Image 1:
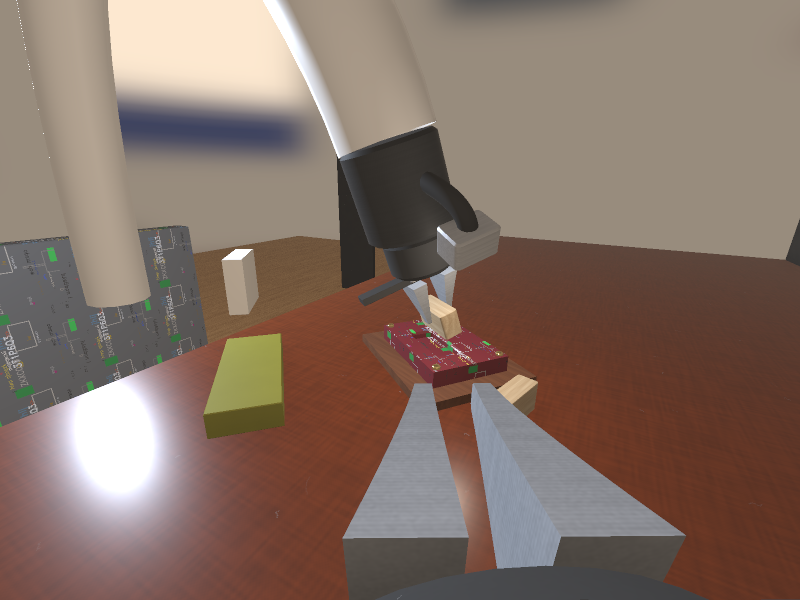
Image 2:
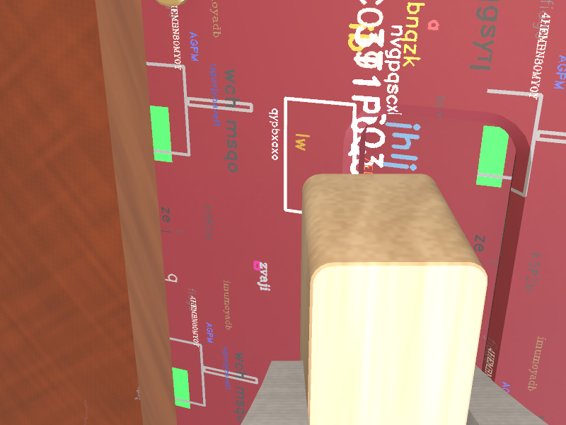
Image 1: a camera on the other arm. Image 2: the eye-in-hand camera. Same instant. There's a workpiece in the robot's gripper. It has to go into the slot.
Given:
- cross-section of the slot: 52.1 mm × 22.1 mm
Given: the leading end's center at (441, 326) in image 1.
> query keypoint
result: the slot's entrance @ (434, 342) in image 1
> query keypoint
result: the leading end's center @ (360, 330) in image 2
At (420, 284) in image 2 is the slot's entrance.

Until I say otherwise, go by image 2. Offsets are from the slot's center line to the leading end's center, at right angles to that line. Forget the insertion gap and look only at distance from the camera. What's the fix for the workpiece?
Move it toward the camera.

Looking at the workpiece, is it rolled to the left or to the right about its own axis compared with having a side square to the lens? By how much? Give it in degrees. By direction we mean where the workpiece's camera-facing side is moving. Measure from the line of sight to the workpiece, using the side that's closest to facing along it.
Right, 12 deg

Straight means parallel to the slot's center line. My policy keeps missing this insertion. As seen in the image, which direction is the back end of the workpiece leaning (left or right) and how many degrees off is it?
Right, 19 degrees

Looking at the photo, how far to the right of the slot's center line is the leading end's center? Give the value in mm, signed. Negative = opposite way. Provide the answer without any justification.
-5.9

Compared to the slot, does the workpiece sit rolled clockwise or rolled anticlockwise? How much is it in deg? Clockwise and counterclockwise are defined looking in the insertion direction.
0 deg

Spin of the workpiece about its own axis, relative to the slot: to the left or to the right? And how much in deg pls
0 deg
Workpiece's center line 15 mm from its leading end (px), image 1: (437, 312)
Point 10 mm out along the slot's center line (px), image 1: (435, 332)
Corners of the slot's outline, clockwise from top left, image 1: (411, 333), (432, 330), (460, 351), (438, 356)
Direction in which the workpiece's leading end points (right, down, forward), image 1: [0.28, 0.86, 0.43]
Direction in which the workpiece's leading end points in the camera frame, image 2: [-0.01, -0.42, 0.91]
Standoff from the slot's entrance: 14.7 mm
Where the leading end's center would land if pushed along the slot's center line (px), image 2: (381, 279)
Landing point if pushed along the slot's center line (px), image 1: (440, 341)
